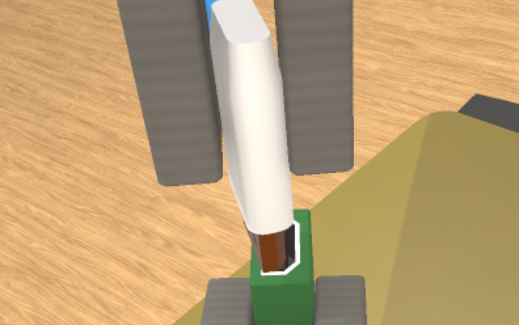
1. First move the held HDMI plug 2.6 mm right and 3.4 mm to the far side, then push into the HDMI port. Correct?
No. Roll the held HDMI plug 15.6 degrees clockwise, as seen from its back end. Then make that move, and guide it straight in.
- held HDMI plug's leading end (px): (265, 245)
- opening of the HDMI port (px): (281, 243)
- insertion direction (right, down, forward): [0.02, 0.66, 0.75]
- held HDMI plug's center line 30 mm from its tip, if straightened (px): (247, 83)
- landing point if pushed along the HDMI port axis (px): (267, 258)
